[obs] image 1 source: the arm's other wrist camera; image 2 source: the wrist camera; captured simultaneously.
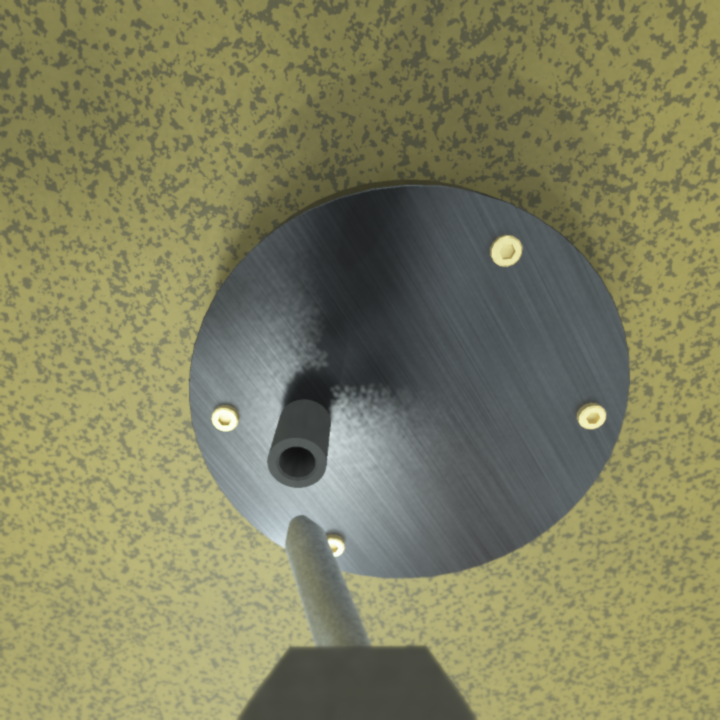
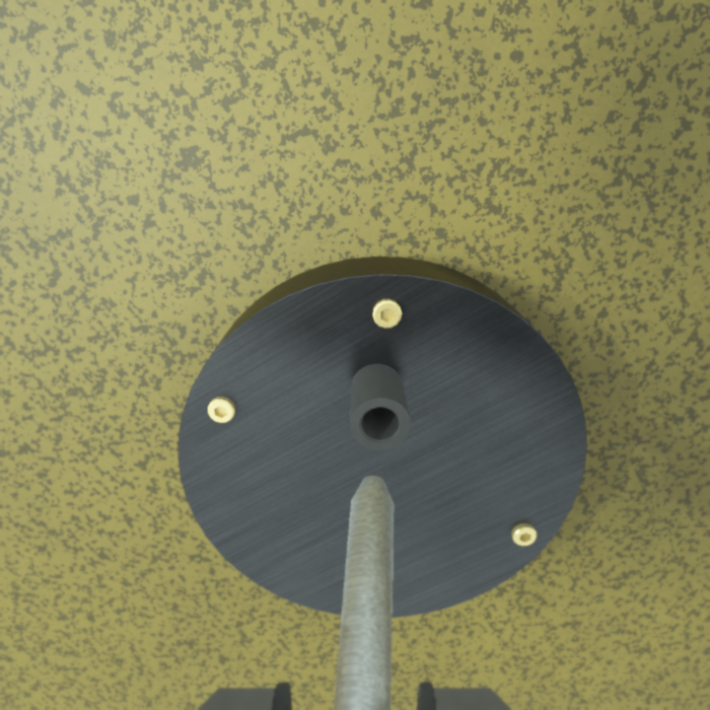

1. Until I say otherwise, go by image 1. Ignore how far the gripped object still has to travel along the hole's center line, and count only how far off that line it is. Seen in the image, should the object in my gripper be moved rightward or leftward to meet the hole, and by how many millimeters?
Leftward, 2.2 mm
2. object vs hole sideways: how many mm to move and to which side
2.2 mm, left
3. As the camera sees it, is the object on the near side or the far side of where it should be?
the far side
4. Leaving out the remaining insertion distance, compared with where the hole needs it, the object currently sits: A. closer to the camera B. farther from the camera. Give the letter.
B
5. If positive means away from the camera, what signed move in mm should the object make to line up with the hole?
-1.3 mm
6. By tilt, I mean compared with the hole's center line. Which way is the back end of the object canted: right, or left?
It's canted right.
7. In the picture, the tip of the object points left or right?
left
